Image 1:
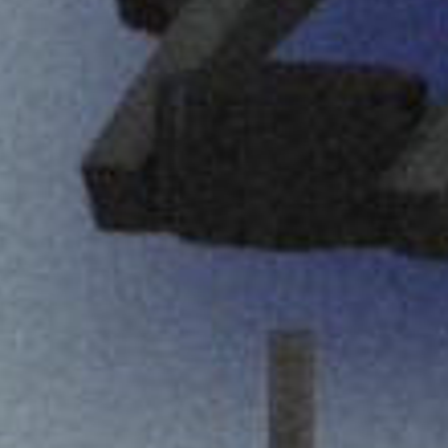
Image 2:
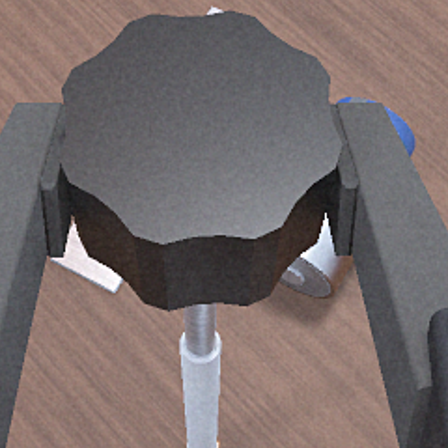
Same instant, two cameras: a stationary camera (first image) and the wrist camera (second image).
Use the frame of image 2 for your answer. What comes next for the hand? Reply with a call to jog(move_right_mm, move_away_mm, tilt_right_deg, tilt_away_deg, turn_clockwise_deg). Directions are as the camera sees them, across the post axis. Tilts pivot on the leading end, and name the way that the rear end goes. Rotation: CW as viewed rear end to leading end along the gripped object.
jog(0.0, 0.0, 0, 0, 0)

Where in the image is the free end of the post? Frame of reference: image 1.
(291, 329)

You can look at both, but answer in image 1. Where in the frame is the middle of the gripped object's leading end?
(291, 229)

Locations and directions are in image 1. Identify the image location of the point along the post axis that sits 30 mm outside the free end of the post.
(292, 69)

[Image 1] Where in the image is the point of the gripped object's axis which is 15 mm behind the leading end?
(292, 99)

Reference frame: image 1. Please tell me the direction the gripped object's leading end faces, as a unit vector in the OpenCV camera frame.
[0.01, 0.99, 0.15]

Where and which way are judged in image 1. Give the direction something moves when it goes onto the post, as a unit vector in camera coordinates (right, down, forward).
[0.01, 0.99, 0.15]

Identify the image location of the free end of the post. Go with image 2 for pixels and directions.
(199, 240)

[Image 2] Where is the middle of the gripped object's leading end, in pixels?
(199, 198)

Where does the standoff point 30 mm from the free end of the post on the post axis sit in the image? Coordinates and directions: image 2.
(198, 111)

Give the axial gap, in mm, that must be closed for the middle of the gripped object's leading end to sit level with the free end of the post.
11.5 mm

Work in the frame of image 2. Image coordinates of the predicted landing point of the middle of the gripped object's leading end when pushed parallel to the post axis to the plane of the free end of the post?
(199, 240)

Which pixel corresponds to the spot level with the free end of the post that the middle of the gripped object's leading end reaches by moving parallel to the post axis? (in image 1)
(291, 329)
